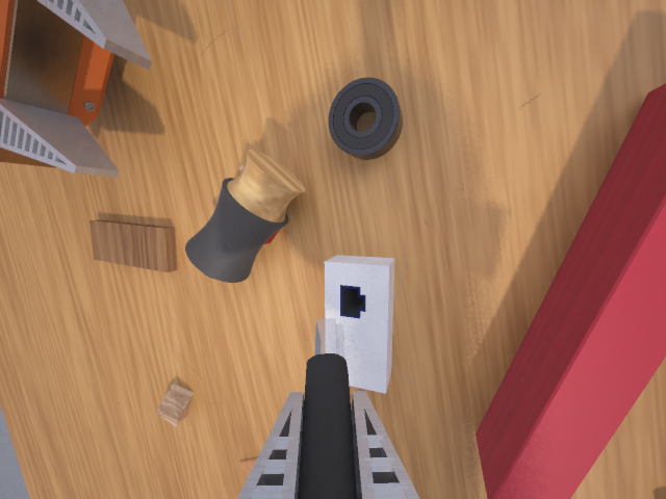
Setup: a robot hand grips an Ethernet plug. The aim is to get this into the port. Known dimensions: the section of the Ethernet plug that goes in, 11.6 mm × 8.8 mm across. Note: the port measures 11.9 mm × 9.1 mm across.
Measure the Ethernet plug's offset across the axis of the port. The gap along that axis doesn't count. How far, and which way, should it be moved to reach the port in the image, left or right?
2.2 mm right
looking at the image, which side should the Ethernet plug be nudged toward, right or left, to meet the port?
right
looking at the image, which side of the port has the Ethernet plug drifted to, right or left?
left
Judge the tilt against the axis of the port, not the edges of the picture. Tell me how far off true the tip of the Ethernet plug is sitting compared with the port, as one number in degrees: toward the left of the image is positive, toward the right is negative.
19°
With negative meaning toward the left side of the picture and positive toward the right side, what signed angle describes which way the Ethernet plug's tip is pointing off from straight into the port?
-19°
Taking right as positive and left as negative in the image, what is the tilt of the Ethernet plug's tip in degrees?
-19°
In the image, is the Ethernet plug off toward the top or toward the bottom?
Bottom
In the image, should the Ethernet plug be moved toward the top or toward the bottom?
Top
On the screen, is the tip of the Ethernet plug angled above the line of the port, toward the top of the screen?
Yes
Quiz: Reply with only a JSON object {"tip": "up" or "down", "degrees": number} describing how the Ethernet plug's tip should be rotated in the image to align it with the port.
{"tip": "down", "degrees": 26}
